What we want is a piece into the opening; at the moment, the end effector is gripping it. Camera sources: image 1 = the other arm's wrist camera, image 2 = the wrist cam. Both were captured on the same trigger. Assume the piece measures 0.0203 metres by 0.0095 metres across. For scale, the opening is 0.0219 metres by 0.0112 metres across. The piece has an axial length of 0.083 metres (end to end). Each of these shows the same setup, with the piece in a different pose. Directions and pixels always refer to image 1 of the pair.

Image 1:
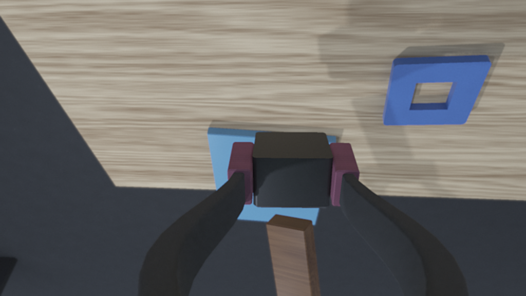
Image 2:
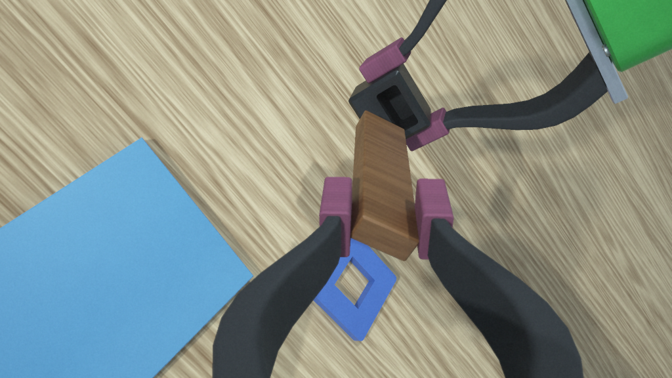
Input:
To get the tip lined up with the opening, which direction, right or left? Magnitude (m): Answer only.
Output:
0.0008 m right
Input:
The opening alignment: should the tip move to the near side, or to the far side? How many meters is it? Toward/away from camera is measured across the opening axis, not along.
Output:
0.0073 m to the near side
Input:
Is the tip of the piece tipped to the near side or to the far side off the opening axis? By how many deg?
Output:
3° to the far side

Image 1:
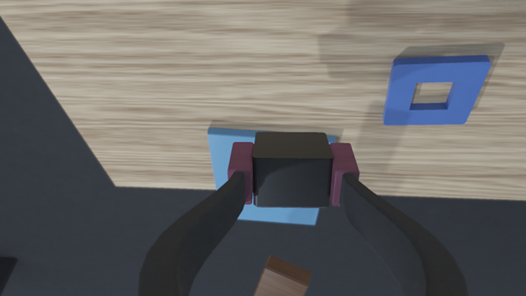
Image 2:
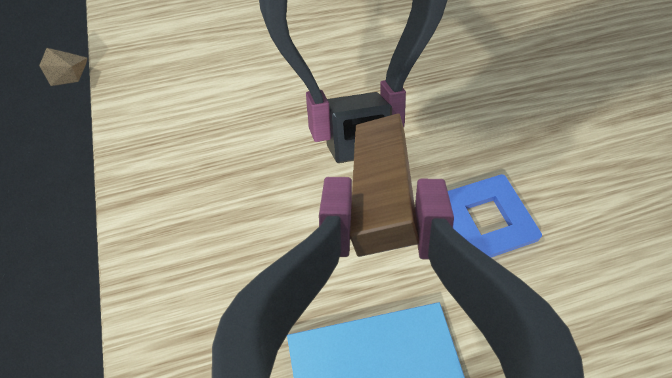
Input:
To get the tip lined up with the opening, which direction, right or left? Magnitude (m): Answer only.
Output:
0.0002 m right
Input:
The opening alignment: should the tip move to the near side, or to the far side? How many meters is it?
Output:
0.0110 m to the far side
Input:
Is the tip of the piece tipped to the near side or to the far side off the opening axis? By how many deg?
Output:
1° to the near side

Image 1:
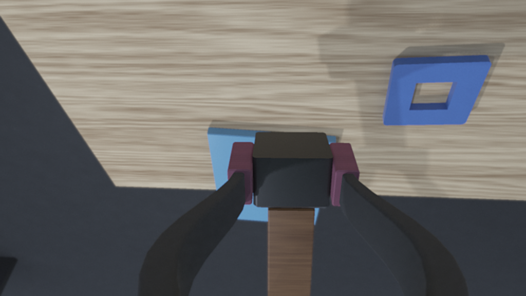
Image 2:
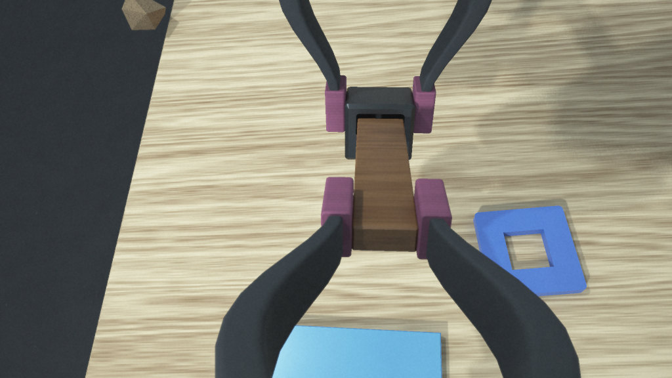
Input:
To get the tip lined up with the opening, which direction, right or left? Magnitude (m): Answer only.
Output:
0.0000 m
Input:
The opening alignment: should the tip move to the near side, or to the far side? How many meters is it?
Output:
0.0000 m
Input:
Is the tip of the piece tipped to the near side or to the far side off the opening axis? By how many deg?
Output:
0°

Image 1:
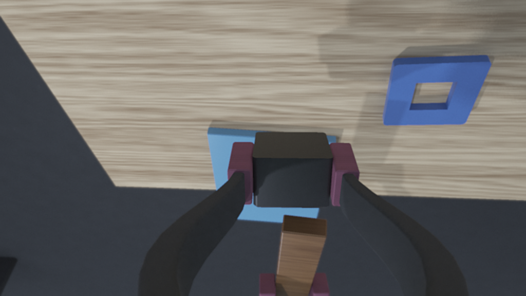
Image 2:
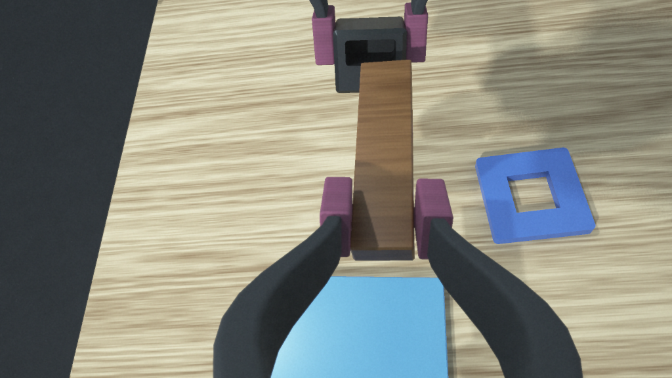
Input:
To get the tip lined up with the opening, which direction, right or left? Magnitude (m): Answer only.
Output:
0.0064 m left
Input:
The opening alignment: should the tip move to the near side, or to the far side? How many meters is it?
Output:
0.0027 m to the near side
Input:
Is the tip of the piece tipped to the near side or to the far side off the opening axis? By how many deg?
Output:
27° to the near side
